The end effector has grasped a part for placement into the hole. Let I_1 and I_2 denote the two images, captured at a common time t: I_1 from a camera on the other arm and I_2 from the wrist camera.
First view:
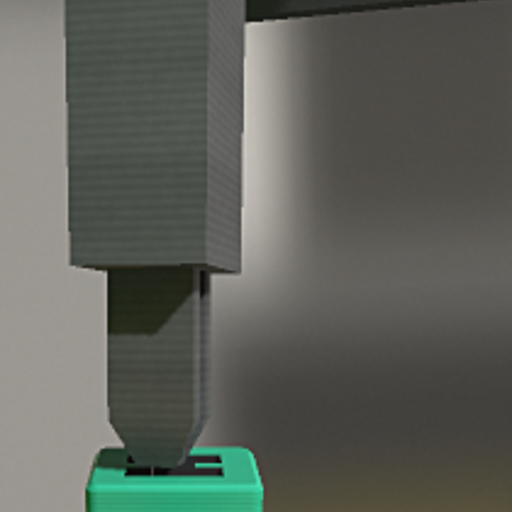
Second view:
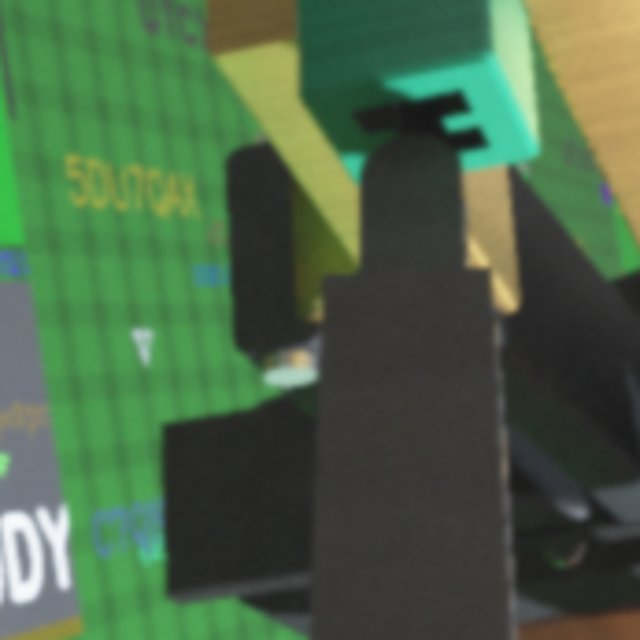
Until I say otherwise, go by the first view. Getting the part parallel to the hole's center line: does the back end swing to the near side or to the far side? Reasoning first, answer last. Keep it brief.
If it were straight, the part would be seen about 77° from end-on
It's seen about 84° from end-on
Its back end leans 84 - 77 = 7° to the far side, so its tip points to the near side
Answer: Near side
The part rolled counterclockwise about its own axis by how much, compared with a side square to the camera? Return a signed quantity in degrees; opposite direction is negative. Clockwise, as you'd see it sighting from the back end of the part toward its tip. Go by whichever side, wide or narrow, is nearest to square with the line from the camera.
-13
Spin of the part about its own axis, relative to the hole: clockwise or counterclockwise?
Clockwise
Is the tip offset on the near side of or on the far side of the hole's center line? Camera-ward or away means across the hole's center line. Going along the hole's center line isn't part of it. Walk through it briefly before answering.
The first view: tip at (160, 465), hole at (174, 464)
The second view: tip at (414, 149), hole at (422, 130)
Let g be the gap along the axis, d the offset away from the first view's camera, and s the offset to the right in the first view
s ≈ -0.9 mm
In the first view it looks 0.0 mm out along the axis: 0.97 g + 0.23 d = 0.0
In the second view it looks 1.1 mm out along the axis: 0.84 g - 0.52 d - 0.14 s = 1.1
Solving: g = 0.3 mm, d = -1.4 mm
Answer: Near side
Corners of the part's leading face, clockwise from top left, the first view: (137, 466), (146, 462), (183, 463), (175, 467)
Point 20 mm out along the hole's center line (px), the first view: (174, 170)
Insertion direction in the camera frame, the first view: [0.00, 0.99, 0.14]
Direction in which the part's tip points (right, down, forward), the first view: [0.00, 1.00, 0.02]
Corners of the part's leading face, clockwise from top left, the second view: (390, 136), (435, 134), (438, 162), (394, 164)
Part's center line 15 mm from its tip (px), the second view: (417, 366)
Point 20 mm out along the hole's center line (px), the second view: (441, 449)
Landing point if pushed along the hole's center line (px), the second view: (414, 145)
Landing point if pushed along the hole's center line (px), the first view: (160, 469)
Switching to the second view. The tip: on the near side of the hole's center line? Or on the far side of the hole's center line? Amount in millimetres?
Far side, 1.6 mm
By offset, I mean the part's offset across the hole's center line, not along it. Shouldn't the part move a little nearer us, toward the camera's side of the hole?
Yes
